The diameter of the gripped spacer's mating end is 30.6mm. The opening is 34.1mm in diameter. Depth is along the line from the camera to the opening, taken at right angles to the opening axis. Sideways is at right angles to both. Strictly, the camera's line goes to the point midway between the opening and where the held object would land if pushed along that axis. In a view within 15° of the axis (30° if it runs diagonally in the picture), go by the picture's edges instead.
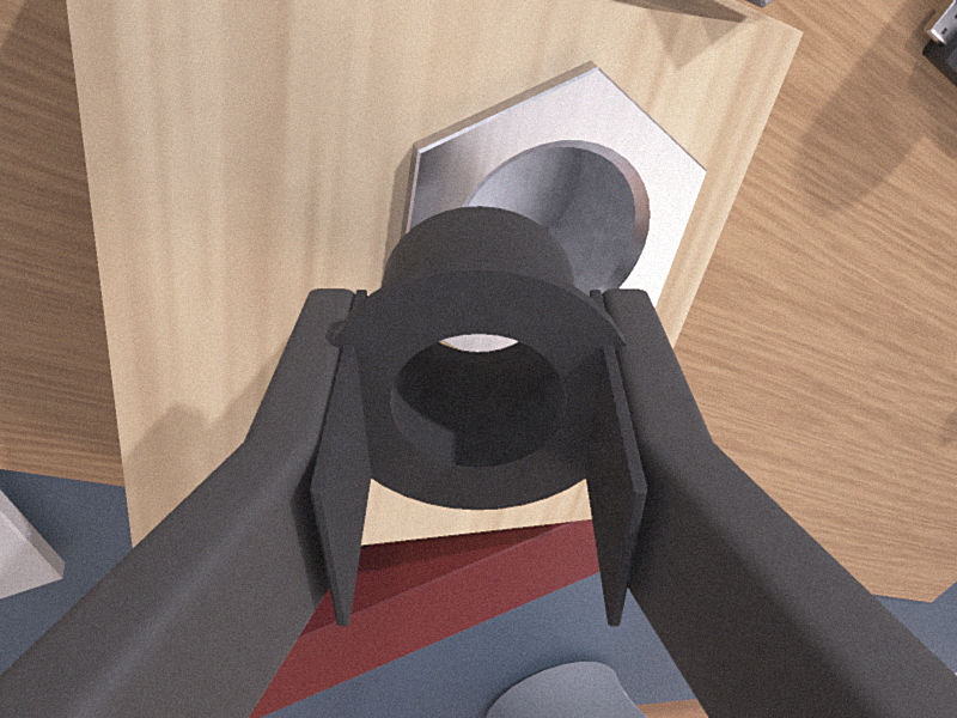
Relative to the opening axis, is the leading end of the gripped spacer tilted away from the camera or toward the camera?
away

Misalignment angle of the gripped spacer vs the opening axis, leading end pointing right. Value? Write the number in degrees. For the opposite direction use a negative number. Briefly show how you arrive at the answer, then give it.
Leading end at [478, 293]
20 mm back along its center line: [478, 373]
If it were straight, that would be at [519, 371]
The difference has a component of 35.0 px left
At about 7.2 px/mm, that's 35.0 / 7.2 = 4.9 mm
Its tail end leans asin(4.9 / 20) = 14° that way, so its leading end points right
=> 14

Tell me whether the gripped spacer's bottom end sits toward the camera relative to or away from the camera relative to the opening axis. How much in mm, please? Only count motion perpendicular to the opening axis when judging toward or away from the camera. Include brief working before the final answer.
Leading end at [478, 293], opening at [551, 244]
Gap along the axis ≈ 12.3 mm
Pushed straight in, it lands at [457, 255]
Its miss has a component of 42.0 px toward the camera
Scale that way ≈ 4.71 px/mm
Offset = 42.0 / 4.71 = 8.9 mm
=> 8.9 mm toward
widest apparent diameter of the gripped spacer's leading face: 192 px
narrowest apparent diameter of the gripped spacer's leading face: 161 px
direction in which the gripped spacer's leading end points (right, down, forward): [0.00, -0.62, 0.79]
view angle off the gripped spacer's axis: 33 deg
